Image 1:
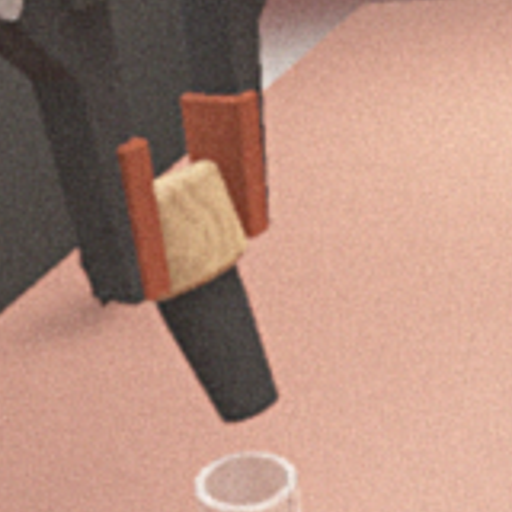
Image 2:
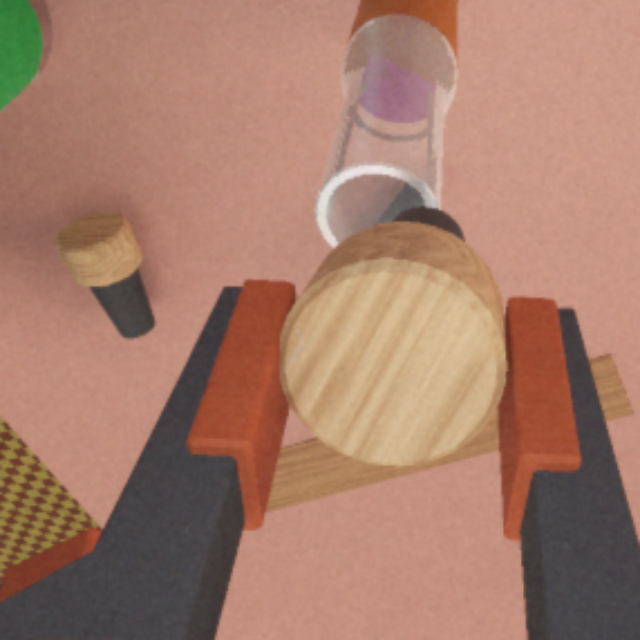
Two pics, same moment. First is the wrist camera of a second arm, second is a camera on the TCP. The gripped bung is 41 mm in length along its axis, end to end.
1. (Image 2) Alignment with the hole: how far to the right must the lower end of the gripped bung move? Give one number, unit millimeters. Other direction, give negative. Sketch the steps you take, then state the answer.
Tip at [424, 246], hole at [377, 218]
Gap along the axis ≈ 11.0 mm
Pushed straight in, it lands at [426, 206]
Its miss has a component of 47.5 px to the right
Scale that way ≈ 6.33 px/mm
Offset = 47.5 / 6.33 = 7.5 mm
Answer: -7.5

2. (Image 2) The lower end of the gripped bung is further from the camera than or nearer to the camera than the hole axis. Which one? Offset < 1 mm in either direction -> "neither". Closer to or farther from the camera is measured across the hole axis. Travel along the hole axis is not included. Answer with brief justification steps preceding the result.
Image 2: tip at [424, 246], hole at [377, 218]
Image 1: tip at [249, 407], hole at [245, 479]
Let g be the gap along the axis, d the offset away from image 2's camera, and s the offset to the right in image 2
s ≈ 7.5 mm
In image 2 it looks 3.0 mm out along the axis: 0.56 g + 0.83 d - 0.05 s = 3.0
In image 1 it looks 13.5 mm out along the axis: 0.83 g - 0.38 d + 0.42 s = 13.5
Solving: g = 10.9 mm, d = -3.3 mm
Answer: nearer

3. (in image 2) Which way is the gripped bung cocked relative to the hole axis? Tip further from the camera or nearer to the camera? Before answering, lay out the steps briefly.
If it were straight, the gripped bung would be seen about 36° from end-on
It's seen about 17° from end-on
Its back end leans 36 - 17 = 19° nearer to the camera, so its tip points further from the camera
Answer: further

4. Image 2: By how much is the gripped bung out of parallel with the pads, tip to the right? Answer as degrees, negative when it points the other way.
3

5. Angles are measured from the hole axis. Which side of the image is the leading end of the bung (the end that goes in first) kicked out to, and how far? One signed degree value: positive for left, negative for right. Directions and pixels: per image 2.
-4°

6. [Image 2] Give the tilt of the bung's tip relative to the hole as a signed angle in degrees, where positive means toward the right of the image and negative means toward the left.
+4°
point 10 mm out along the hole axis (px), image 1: [239, 434]
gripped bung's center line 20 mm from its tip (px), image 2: [411, 294]
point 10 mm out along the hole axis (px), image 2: [372, 255]
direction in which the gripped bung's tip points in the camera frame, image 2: [0.00, -0.34, 0.94]
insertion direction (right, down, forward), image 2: [-0.02, -0.62, 0.79]
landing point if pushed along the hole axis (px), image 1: [255, 455]
